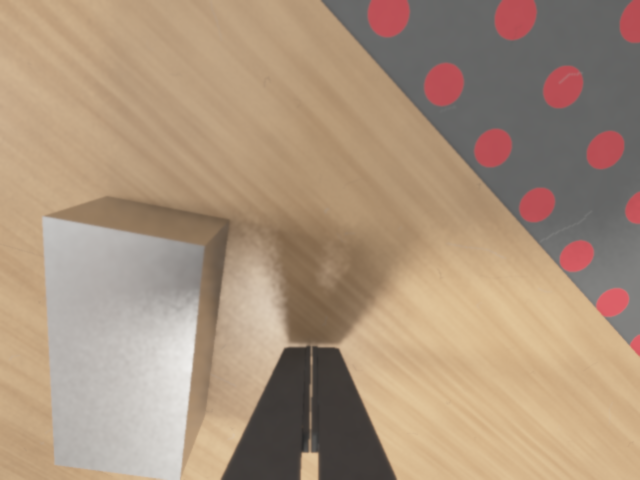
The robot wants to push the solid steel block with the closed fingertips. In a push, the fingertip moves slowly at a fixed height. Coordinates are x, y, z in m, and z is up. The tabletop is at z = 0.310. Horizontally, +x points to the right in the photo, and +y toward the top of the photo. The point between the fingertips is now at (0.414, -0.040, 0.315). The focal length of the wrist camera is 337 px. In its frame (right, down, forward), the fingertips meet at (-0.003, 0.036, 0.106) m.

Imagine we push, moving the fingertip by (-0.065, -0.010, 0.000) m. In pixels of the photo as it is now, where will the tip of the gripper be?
(110, 380)

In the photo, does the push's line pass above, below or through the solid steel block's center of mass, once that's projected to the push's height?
Below it

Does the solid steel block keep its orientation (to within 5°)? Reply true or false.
false

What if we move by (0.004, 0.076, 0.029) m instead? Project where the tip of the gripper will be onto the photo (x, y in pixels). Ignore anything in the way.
(330, 68)

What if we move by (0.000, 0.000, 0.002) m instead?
(311, 358)

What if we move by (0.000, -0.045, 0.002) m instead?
(312, 465)

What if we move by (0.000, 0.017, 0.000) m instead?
(311, 304)
